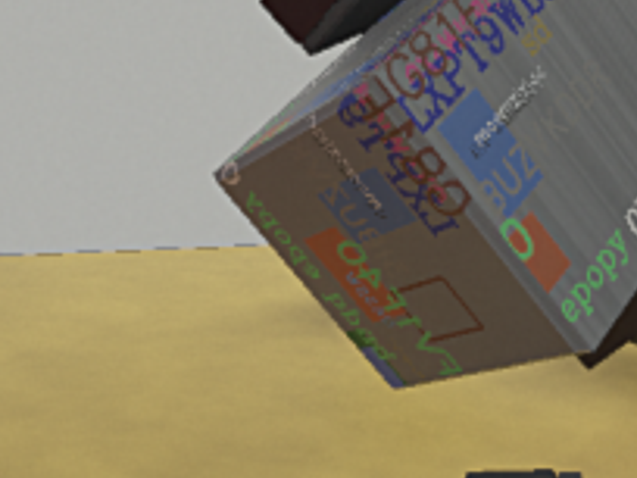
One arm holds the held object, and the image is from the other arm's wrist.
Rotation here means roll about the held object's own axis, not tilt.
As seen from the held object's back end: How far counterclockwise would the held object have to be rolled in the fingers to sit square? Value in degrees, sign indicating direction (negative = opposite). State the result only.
-15
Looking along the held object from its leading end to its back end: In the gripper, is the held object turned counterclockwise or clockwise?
Clockwise
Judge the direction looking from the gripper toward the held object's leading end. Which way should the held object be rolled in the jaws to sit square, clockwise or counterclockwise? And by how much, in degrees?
Clockwise, 15 degrees
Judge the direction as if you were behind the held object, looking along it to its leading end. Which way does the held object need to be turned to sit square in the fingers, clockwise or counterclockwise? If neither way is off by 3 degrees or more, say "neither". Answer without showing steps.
Clockwise
